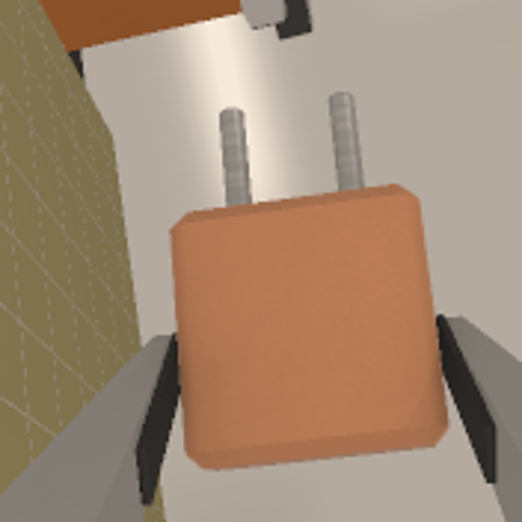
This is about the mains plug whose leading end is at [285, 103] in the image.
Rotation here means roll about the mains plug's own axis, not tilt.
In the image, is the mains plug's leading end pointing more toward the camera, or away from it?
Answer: away
